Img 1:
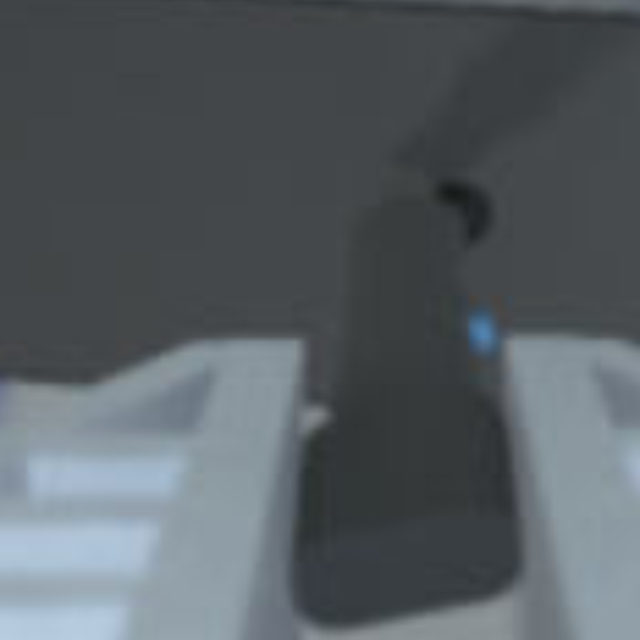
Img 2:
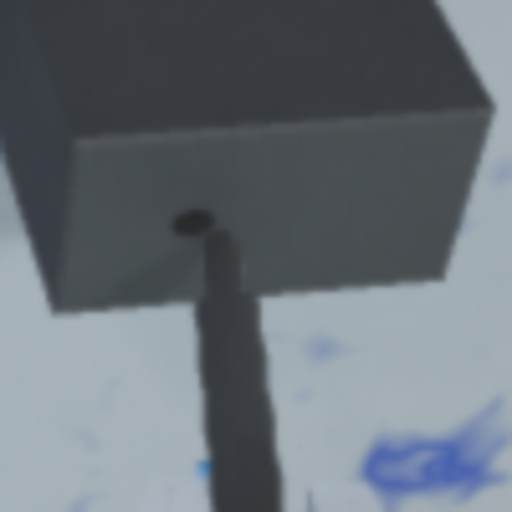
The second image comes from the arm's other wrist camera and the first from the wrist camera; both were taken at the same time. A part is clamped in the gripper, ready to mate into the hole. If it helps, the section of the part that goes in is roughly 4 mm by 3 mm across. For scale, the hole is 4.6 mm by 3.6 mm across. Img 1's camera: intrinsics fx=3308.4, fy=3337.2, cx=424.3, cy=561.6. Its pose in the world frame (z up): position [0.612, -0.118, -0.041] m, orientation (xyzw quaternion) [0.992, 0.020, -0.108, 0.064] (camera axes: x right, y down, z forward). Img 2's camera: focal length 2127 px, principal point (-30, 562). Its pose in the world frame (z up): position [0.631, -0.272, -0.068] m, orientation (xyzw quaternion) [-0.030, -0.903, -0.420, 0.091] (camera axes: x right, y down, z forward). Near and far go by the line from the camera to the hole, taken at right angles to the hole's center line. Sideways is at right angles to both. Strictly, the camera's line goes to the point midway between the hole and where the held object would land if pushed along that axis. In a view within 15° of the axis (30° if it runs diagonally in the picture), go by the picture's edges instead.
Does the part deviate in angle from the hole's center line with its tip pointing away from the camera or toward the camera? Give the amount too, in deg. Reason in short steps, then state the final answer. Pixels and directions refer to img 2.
Tip at (219, 235)
30 mm back along its center line: (236, 399)
If it were straight, that would be at (300, 435)
The difference has a component of 47.9 px toward the camera
At about 6.65 px/mm, that's 47.9 / 6.65 = 7.2 mm
Its tail end leans asin(7.2 / 30) = 14° that way, so its tip points away from the camera
=> away, 14°

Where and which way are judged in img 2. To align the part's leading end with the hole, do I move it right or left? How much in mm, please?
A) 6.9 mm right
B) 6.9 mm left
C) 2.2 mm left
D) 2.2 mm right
C

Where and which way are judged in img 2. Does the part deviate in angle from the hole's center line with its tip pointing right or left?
right

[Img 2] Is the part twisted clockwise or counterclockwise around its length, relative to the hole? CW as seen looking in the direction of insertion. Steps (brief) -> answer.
Across its tip, its midline runs from (210, 237) to (228, 234)
Matched to the hole, that would run from (210, 235) to (228, 236)
So it's rolled about 15° counterclockwise
=> counterclockwise

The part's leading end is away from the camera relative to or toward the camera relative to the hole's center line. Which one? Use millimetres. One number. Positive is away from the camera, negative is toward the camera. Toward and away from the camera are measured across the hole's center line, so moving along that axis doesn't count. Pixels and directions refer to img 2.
2.4

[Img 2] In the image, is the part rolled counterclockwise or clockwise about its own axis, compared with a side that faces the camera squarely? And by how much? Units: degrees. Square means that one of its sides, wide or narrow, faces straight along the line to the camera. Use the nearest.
Hard to tell from this view: somewhere between 26° clockwise and 18° counterclockwise. A closer look or another angle would help.

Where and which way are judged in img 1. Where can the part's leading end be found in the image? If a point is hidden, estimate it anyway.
(402, 188)

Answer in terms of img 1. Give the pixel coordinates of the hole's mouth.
(452, 213)

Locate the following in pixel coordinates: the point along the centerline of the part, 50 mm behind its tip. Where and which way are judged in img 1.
(404, 402)

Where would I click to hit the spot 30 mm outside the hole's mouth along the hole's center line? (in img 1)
(328, 226)

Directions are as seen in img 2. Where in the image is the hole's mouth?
(192, 224)

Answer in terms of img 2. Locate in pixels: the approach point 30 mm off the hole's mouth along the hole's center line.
(271, 424)

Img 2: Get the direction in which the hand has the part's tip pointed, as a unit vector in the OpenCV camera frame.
[0.03, -0.64, 0.76]

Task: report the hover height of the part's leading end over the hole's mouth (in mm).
0.7 mm

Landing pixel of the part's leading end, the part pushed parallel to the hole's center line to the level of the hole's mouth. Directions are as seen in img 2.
(217, 231)

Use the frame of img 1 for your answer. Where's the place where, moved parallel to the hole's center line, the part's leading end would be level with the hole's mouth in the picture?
(405, 188)
